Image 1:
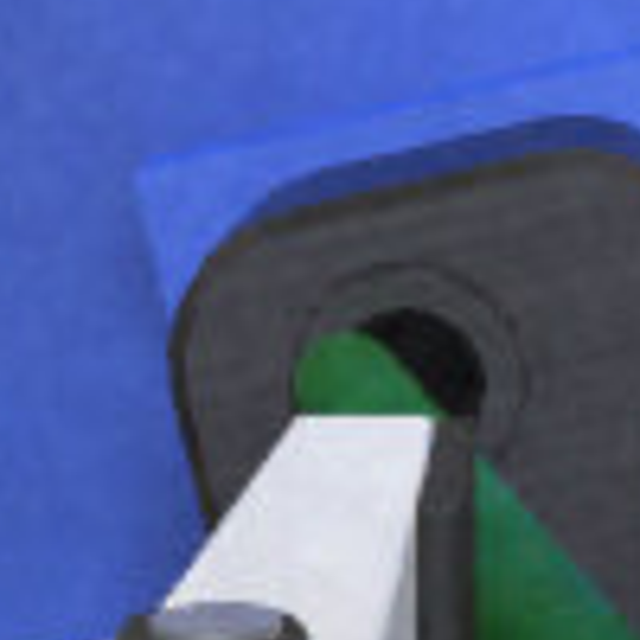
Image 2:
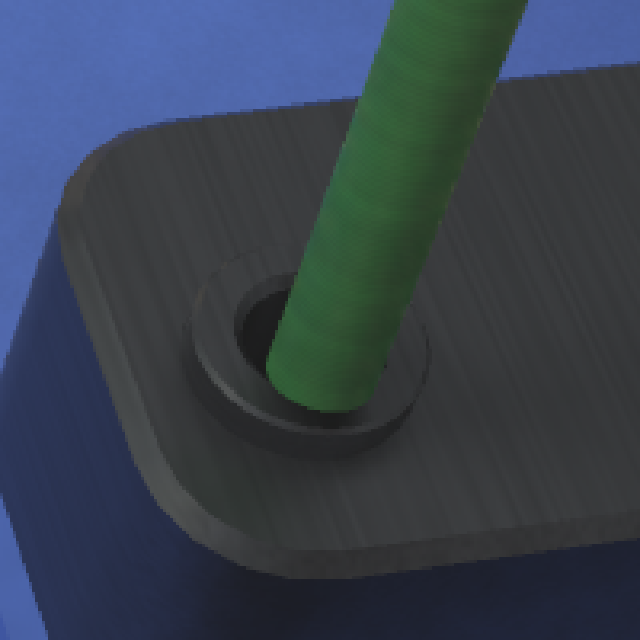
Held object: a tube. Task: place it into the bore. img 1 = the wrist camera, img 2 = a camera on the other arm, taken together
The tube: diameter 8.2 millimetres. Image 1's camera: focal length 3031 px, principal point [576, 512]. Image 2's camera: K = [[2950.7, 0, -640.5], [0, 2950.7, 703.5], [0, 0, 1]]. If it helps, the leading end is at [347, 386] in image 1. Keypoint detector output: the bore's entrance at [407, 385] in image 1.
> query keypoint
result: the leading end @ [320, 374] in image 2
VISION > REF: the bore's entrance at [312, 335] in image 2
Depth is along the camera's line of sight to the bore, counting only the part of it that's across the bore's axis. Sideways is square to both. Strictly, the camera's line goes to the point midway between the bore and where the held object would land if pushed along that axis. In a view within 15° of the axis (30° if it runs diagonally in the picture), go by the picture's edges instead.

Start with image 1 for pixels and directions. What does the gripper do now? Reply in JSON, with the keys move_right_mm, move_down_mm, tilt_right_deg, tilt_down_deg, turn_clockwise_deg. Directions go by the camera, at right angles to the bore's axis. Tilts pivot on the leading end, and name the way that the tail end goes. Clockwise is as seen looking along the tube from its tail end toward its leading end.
{"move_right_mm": 4.5, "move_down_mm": 0.1, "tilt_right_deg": -12, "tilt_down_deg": -1, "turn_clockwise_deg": 0}

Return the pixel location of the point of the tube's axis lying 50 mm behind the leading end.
[464, 539]

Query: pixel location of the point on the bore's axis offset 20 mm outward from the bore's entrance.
[391, 436]

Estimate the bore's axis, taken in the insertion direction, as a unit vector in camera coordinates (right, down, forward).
[0.00, -0.22, 0.98]

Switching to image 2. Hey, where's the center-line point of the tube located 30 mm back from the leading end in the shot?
[444, 44]

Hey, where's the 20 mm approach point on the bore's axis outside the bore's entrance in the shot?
[395, 165]

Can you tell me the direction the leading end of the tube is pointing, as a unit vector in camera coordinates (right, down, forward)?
[-0.04, 0.66, 0.75]

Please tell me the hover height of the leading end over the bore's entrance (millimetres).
1.0 mm

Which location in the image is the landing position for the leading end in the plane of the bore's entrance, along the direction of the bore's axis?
[316, 382]

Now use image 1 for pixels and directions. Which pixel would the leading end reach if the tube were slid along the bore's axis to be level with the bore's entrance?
[348, 384]

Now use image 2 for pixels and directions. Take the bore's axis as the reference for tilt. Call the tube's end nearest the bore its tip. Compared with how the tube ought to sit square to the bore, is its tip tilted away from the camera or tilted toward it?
Toward it
